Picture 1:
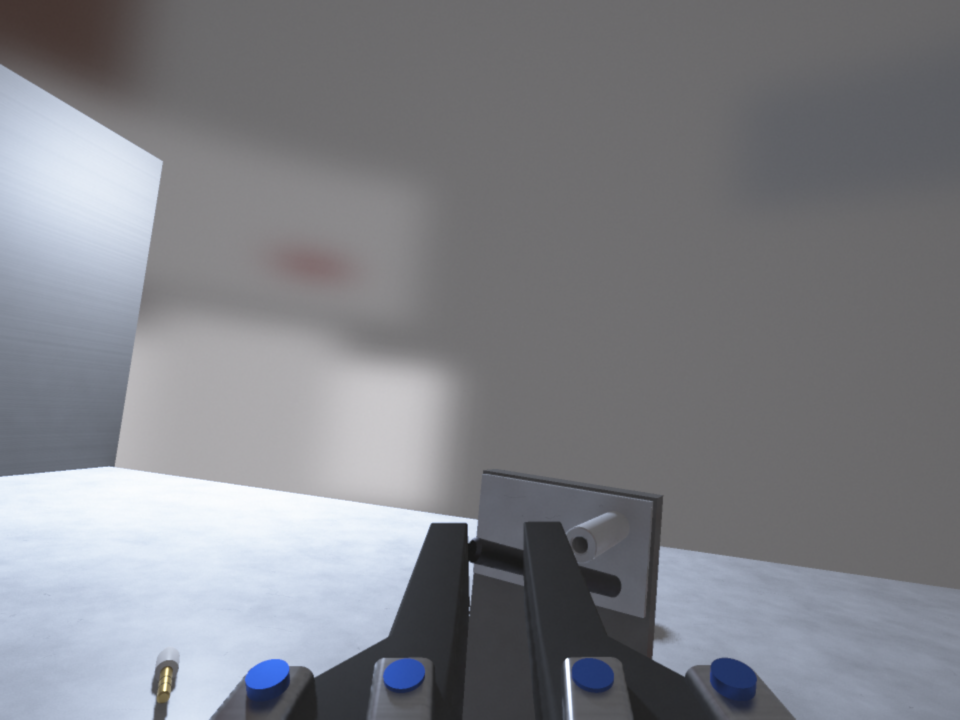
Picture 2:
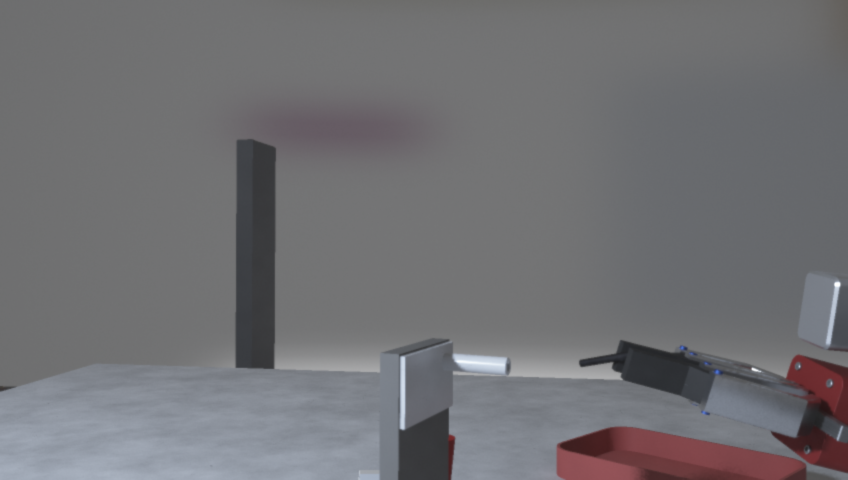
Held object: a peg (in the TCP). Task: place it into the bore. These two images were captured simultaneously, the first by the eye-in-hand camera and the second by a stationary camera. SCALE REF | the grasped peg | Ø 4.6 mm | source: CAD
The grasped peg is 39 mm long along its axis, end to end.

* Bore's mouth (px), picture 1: [579, 545]
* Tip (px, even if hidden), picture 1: [615, 586]
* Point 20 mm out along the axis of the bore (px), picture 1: [555, 558]
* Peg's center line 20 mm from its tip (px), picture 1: [548, 569]
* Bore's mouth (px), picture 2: [508, 366]
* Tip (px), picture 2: [580, 363]
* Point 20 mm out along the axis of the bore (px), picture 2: [541, 369]
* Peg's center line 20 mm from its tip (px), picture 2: [606, 359]
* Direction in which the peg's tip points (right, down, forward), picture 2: [-0.57, 0.24, 0.78]
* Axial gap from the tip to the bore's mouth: 38 mm
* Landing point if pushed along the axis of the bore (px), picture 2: [519, 358]
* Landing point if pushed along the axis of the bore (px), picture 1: [650, 554]
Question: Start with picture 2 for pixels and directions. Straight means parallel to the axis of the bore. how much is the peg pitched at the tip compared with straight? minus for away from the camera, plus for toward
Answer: -31°
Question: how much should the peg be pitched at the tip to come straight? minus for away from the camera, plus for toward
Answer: +31°
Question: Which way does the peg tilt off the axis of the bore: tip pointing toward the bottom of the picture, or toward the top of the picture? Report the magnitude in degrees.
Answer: Down, 10°
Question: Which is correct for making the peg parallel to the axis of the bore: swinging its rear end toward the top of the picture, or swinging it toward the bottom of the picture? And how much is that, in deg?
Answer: Down, 10°
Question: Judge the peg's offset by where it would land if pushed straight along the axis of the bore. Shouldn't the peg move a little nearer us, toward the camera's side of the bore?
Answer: Yes
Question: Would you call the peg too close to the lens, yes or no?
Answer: No
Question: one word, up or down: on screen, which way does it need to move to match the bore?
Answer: down
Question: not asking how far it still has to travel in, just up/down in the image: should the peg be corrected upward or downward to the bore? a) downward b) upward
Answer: a
